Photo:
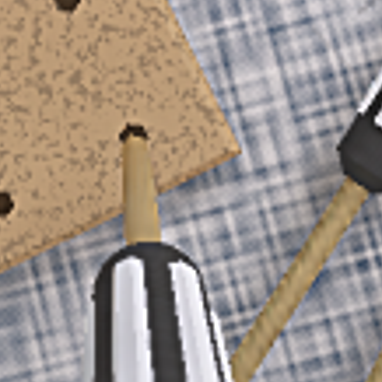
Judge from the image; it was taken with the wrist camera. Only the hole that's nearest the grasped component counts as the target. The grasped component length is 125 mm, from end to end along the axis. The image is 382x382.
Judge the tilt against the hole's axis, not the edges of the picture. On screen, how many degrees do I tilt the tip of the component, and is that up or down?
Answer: 7.3°, down

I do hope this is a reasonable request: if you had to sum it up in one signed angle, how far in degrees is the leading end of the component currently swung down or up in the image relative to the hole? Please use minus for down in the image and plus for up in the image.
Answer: +7.3°

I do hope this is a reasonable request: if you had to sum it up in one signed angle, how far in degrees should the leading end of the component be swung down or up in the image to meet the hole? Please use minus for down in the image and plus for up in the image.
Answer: -7.3°

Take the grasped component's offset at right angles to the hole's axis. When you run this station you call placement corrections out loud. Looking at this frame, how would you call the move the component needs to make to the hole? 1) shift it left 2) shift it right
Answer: 1

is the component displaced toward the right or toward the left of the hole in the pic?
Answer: toward the right

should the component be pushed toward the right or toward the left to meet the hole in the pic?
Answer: toward the left

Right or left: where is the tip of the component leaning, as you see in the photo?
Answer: left
